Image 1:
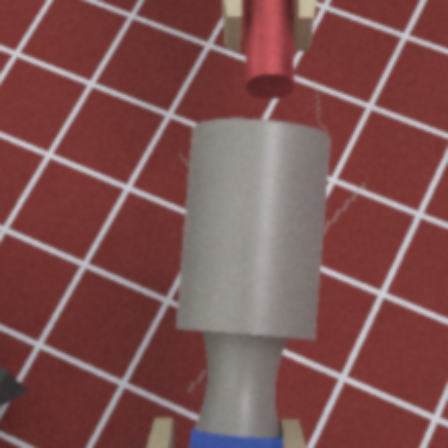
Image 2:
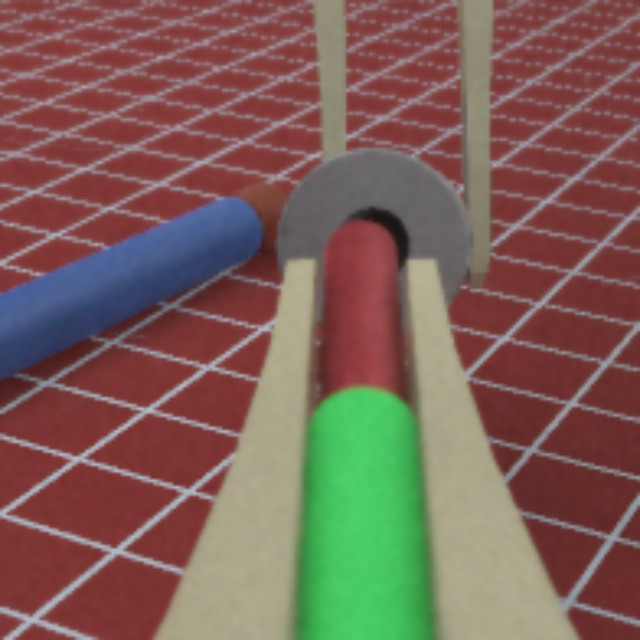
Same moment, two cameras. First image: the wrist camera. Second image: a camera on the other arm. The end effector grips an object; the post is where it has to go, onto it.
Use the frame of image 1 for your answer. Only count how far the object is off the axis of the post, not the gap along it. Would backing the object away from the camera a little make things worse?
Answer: Yes
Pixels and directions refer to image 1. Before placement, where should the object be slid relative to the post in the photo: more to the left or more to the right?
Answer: It should be slid more to the right.
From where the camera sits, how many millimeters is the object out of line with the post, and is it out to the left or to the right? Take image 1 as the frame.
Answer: 1 mm, to the left
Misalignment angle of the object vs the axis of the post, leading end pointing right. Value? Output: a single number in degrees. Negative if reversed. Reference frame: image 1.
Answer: 5
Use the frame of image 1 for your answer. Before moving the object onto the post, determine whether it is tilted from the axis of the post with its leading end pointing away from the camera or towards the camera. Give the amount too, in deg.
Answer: Towards, 18°
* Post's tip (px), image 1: (269, 86)
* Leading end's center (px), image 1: (261, 132)
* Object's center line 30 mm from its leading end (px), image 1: (240, 398)
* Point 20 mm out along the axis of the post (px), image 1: (271, 249)
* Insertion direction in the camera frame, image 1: [0.01, -0.95, 0.33]
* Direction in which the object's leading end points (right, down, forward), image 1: [0.08, -1.00, 0.02]
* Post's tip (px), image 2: (361, 255)
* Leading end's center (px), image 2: (372, 245)
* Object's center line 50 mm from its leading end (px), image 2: (403, 235)
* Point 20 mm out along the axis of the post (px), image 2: (360, 179)
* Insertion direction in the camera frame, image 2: [0.00, 0.25, -0.97]
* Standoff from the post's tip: 5 mm
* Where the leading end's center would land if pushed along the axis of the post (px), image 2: (373, 267)
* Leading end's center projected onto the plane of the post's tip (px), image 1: (261, 91)
